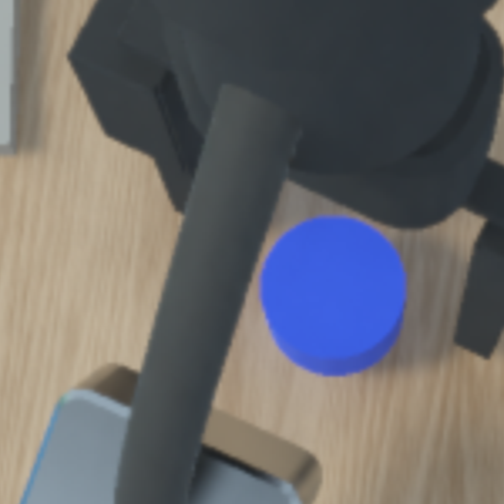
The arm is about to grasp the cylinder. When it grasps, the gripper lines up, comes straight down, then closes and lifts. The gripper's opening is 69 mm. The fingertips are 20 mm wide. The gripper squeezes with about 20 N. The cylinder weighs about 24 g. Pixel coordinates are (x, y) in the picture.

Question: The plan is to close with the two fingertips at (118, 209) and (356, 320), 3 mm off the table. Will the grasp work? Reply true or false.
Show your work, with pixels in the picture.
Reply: Way in: a finger hits the cylinder at (346, 335).
Answer: false
